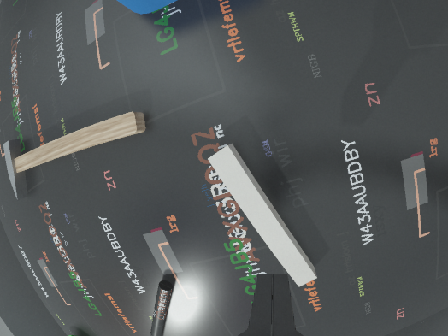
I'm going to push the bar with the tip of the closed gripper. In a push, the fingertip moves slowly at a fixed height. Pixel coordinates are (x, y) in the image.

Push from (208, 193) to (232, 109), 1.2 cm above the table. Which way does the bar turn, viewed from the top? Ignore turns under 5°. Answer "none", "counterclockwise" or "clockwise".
clockwise
